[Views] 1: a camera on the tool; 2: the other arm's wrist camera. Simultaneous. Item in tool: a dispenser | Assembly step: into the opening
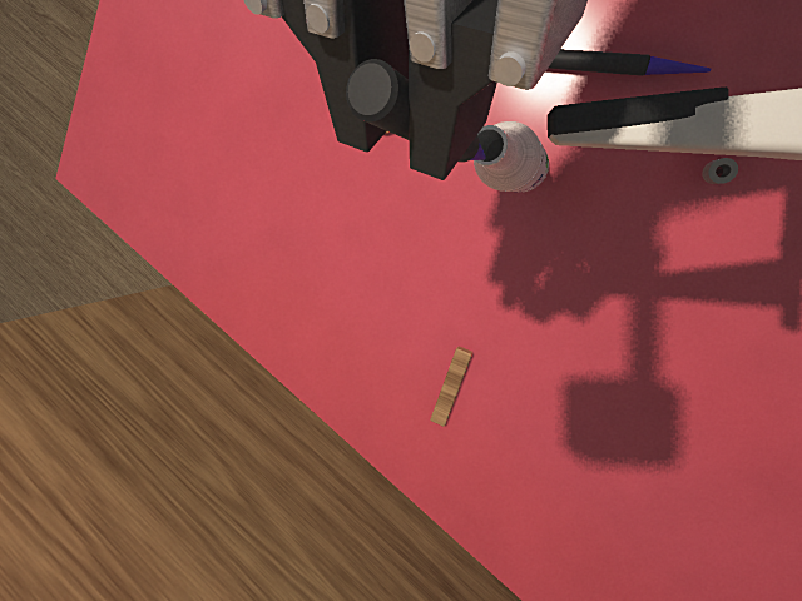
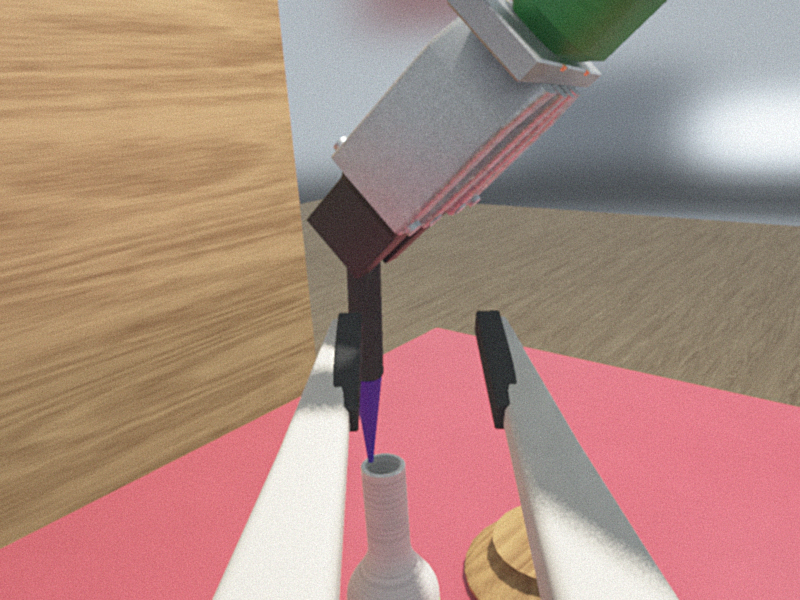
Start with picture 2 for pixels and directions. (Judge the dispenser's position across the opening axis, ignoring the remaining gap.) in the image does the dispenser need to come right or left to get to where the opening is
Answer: right

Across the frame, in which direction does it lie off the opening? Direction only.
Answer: left

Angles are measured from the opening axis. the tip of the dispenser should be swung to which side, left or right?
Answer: right

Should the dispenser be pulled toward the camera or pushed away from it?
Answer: pulled

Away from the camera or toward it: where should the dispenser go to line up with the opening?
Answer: Toward it
